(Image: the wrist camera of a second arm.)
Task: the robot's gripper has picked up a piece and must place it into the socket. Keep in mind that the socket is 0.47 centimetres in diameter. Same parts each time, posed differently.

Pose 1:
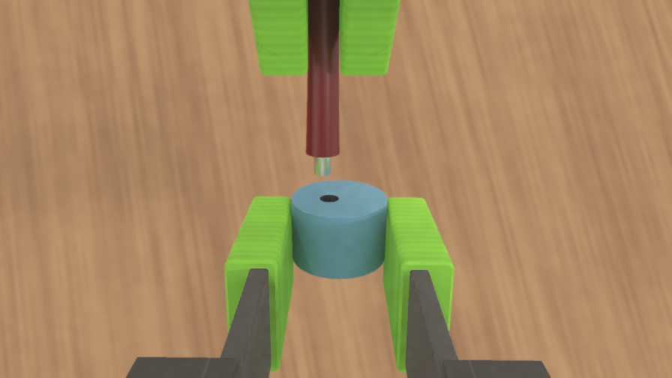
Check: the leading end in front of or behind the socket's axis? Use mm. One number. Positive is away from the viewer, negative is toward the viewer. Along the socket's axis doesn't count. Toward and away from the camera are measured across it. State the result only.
-0.5

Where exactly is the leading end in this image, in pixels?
(322, 173)

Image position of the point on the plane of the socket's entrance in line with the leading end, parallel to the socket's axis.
(322, 199)

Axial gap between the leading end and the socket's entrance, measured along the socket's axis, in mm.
6.7 mm

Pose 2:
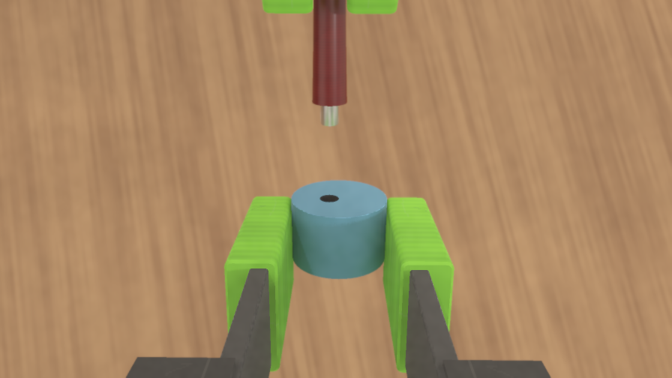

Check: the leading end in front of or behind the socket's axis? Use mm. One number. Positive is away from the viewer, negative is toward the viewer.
0.0

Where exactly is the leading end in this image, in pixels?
(329, 123)

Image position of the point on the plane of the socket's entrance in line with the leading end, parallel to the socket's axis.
(329, 198)

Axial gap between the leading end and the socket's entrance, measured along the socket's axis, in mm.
18.8 mm

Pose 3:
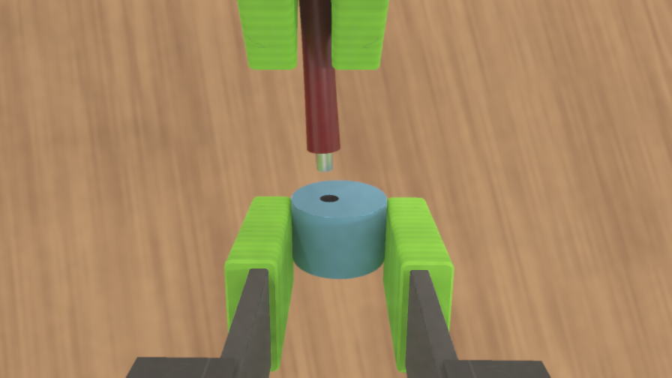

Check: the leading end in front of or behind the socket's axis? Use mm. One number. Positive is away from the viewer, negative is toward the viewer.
-0.1

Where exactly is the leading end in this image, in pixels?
(324, 168)

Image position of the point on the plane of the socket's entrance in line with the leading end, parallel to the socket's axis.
(324, 198)

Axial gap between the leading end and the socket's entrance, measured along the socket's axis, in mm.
7.7 mm

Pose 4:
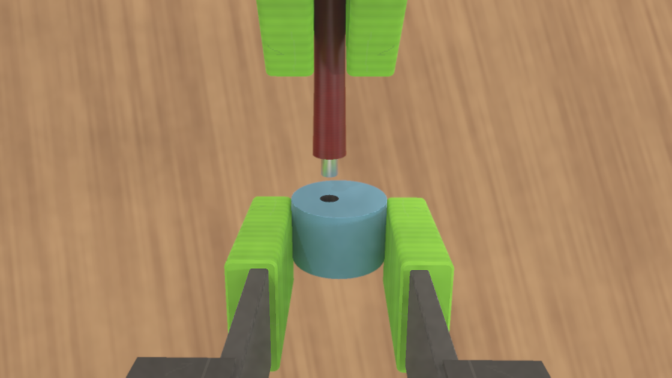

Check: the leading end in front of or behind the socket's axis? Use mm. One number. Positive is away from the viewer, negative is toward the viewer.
0.0

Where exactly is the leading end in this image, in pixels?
(329, 174)

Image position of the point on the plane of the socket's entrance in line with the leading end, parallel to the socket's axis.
(329, 198)

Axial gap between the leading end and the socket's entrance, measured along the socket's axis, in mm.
6.3 mm

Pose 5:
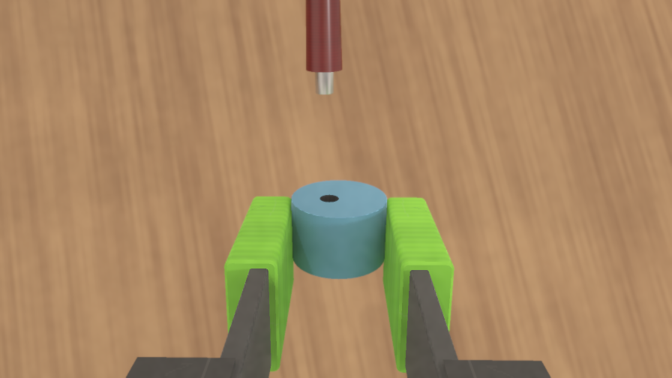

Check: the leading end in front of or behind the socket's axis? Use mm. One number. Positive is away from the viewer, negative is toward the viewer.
-3.2

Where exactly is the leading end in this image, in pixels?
(324, 92)

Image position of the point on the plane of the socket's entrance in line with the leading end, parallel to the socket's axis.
(324, 203)

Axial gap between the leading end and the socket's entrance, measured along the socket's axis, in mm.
26.8 mm
